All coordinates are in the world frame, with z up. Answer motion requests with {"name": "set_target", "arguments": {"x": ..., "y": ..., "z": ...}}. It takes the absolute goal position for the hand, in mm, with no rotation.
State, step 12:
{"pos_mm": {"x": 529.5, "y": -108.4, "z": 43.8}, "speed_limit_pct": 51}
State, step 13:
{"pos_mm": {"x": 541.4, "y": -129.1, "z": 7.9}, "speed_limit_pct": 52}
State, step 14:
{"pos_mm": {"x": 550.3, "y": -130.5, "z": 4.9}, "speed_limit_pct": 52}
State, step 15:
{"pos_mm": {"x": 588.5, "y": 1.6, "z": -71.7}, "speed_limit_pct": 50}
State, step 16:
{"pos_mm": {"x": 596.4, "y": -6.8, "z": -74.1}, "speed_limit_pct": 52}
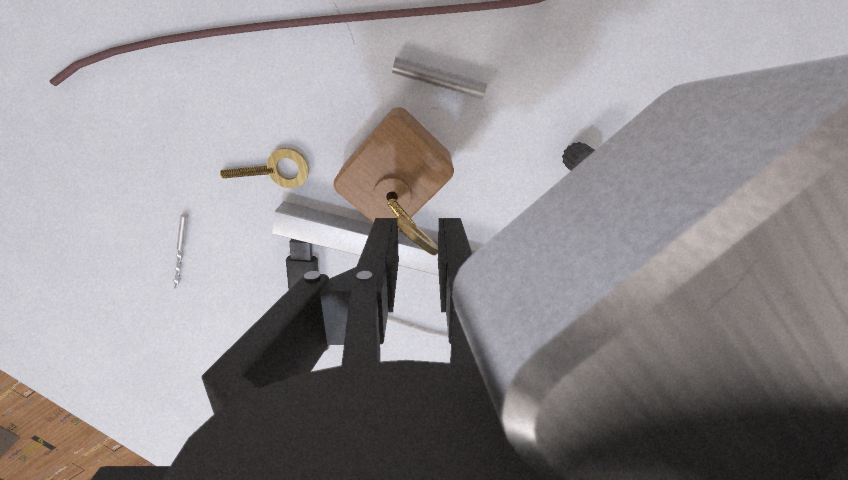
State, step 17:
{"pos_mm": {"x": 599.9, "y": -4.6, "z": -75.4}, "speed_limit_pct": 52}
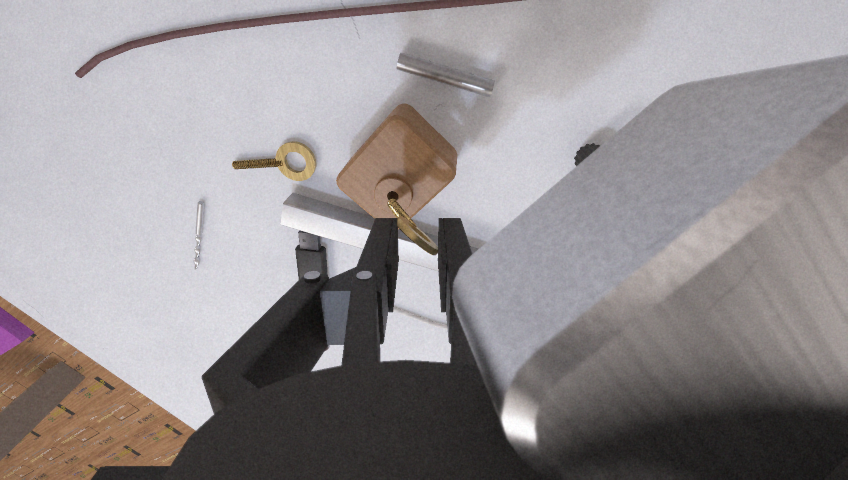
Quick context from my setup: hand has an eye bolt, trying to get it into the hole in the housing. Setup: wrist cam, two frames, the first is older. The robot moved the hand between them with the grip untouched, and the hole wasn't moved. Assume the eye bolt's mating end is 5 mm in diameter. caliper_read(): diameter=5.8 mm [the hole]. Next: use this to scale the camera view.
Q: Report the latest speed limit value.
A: 52%
